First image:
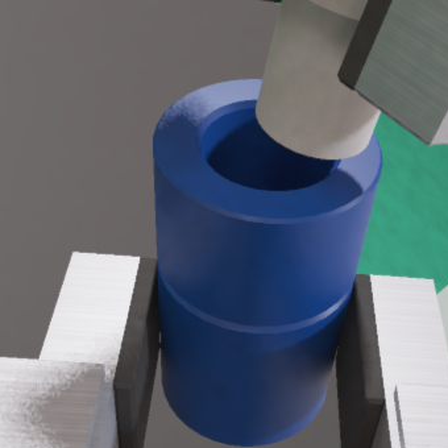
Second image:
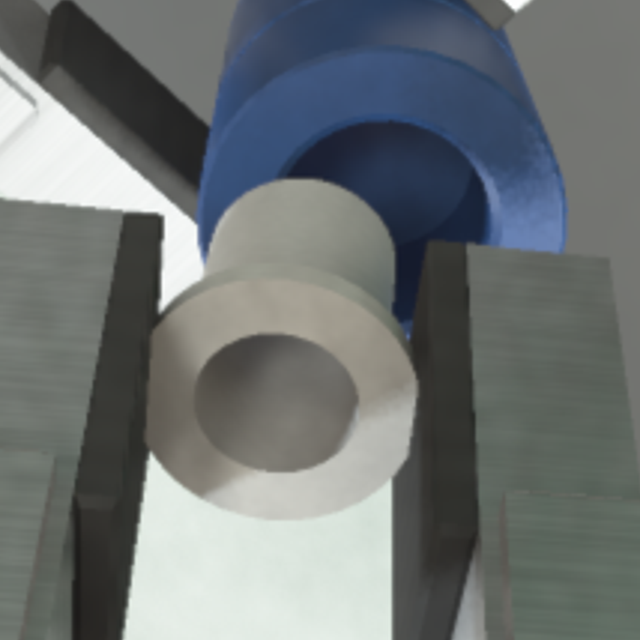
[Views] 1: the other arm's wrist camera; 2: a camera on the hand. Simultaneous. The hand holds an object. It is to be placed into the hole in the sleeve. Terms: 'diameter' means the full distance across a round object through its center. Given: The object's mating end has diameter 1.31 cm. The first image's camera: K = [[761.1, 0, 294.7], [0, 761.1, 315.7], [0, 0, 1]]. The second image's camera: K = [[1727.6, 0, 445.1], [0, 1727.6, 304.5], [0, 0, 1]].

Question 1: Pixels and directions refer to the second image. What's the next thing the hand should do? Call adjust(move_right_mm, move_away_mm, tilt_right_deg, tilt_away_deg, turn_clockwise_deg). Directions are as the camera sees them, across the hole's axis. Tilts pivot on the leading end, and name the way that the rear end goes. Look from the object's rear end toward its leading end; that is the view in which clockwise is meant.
adjust(5.9, 0.0, 5, -6, 0)
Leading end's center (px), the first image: (313, 121)
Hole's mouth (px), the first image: (269, 142)
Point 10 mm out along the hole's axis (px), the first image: (277, 67)
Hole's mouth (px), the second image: (383, 228)
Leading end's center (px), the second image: (302, 262)
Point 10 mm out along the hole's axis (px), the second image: (388, 279)
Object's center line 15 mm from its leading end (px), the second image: (282, 374)
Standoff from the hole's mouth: 6.3 mm
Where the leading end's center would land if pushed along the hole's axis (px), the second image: (303, 230)
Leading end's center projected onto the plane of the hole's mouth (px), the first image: (306, 166)
